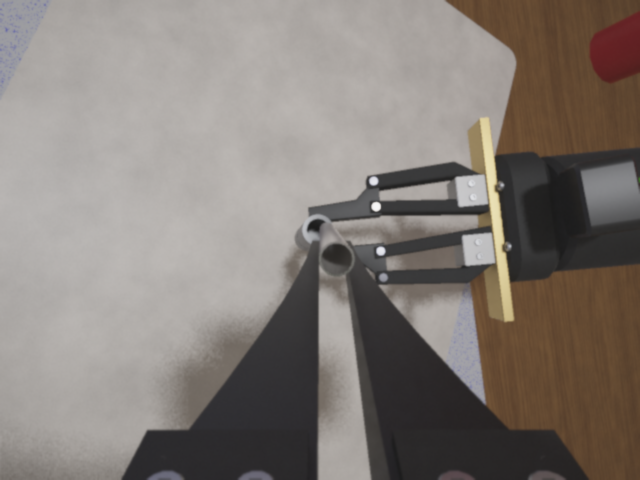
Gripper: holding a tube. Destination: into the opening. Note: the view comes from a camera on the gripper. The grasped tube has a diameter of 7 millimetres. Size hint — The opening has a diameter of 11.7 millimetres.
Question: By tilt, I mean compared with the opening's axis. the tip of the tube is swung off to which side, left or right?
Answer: right
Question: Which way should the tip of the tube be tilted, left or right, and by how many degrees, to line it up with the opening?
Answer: Left, 8 degrees
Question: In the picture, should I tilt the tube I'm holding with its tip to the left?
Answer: Yes
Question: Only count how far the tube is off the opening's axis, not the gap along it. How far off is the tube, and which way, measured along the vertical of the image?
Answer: 0.8 mm toward the bottom
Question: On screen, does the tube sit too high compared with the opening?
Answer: No
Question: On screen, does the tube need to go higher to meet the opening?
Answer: Yes
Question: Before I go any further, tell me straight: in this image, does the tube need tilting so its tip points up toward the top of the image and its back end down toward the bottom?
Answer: No
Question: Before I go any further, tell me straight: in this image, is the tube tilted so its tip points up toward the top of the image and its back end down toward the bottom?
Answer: Yes
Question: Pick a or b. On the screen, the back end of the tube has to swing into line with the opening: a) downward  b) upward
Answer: b
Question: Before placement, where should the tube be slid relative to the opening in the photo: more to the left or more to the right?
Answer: It should be slid more to the left.
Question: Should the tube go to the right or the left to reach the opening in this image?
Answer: The left
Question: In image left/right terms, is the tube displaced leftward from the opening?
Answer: No
